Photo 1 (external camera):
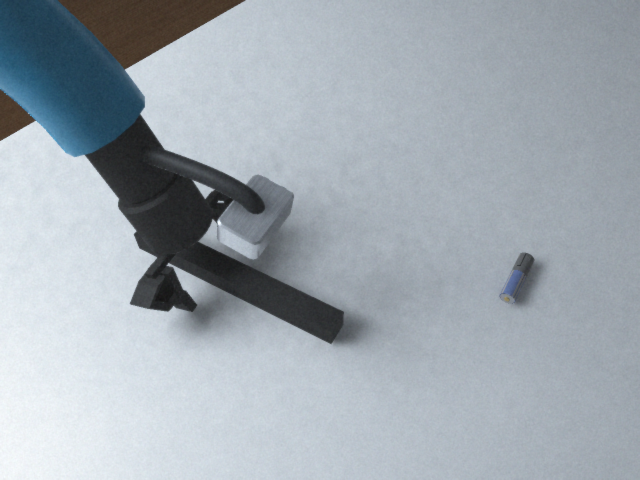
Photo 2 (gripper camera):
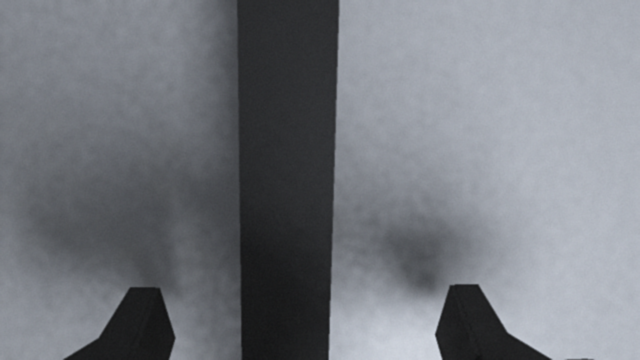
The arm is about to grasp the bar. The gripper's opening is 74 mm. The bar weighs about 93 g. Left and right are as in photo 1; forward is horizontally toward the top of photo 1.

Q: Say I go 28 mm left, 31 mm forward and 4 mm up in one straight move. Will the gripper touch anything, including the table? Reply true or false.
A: false
